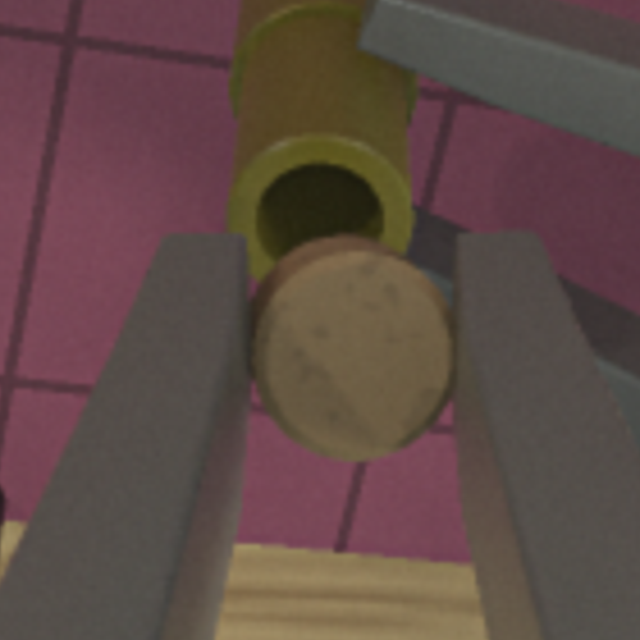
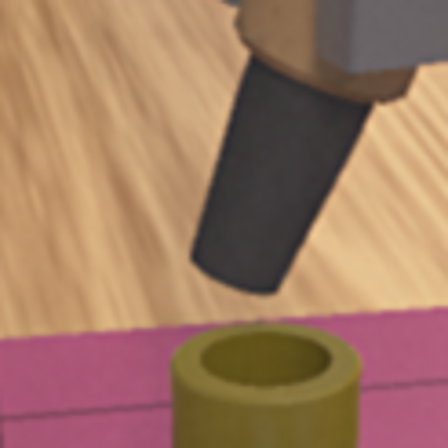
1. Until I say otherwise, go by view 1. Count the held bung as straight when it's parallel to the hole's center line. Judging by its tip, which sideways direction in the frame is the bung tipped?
Left
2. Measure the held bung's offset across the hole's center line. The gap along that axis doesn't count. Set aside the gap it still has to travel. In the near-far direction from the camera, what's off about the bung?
It's too far from the camera.
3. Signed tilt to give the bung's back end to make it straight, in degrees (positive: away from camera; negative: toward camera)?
+20°
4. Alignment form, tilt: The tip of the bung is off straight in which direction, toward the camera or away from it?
The tip is off straight by 20° away from the camera.
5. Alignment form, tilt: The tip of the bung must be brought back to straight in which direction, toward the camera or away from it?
The tip must be brought back 20° toward the camera.
